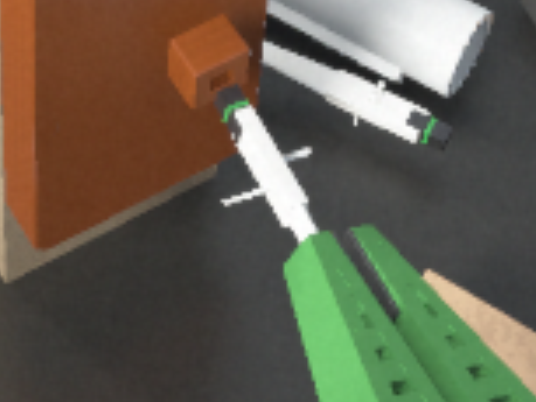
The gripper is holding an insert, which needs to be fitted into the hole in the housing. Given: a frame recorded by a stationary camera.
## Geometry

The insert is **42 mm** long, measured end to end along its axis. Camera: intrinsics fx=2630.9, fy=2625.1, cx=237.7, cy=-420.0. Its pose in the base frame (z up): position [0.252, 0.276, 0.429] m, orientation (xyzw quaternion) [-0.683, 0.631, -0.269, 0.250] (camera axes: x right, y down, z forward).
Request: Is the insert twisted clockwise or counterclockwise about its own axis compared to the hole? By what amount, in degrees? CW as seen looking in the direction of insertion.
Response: Can't tell exactly from this view: somewhere between 41.0 degrees clockwise and 31.0 degrees counterclockwise. I'd look again from closer, or from another side.
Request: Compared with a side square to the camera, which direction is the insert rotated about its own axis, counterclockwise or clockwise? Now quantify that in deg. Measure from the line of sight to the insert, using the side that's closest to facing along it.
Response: Unclear from this view: probably between 75.0 degrees clockwise and 3.0 degrees clockwise. A closer look or another angle would help.
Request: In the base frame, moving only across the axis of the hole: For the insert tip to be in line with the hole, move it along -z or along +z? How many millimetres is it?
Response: -z, 0.9 mm
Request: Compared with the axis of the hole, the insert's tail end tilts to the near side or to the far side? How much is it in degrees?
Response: near side, 1.4 degrees
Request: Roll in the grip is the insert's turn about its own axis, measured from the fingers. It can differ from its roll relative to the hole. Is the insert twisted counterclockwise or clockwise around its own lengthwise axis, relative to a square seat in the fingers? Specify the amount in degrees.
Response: Can't tell exactly from this view: somewhere between 32.0 degrees clockwise and 40.0 degrees counterclockwise. I'd look again from closer, or from another side.
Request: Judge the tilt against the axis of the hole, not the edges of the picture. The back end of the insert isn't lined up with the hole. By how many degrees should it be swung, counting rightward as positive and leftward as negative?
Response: +4.0°
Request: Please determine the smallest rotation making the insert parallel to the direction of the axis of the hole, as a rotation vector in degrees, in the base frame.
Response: [0, 0, 4]
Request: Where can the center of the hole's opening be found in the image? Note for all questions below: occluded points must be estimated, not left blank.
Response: (221, 80)
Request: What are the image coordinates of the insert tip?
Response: (225, 93)
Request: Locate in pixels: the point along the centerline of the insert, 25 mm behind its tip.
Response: (300, 221)
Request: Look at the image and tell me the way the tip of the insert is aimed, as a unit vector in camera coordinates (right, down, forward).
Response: [-0.46, -0.67, 0.59]
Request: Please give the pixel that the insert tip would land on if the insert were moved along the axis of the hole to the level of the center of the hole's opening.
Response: (216, 80)
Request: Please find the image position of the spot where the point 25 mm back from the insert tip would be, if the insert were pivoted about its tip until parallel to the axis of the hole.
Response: (310, 215)
